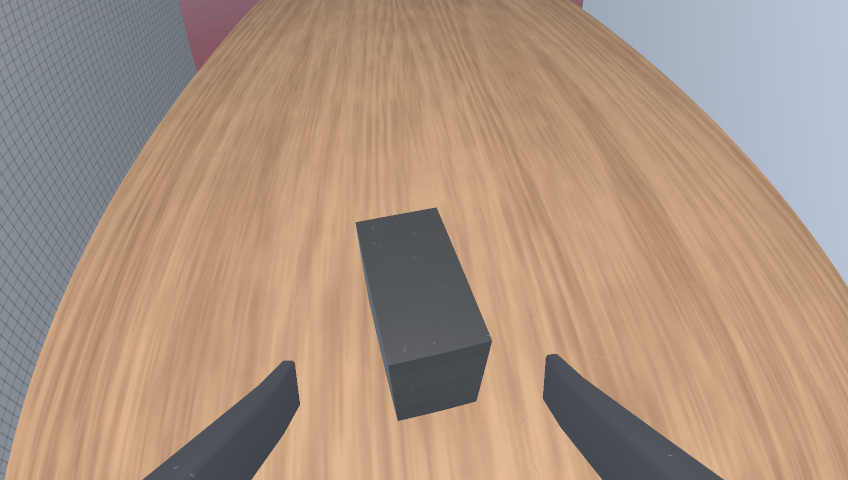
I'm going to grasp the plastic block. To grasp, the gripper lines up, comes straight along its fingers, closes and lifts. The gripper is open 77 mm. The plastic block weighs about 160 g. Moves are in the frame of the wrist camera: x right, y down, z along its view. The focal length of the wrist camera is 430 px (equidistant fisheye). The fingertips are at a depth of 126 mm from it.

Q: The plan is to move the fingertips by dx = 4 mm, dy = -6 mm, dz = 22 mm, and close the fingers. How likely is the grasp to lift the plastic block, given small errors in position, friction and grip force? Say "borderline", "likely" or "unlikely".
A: unlikely

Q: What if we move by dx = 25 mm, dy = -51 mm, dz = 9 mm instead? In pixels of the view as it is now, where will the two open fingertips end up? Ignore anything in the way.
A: [377, 220] and [610, 216]

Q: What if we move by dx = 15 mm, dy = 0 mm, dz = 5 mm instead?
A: [346, 381] and [583, 371]
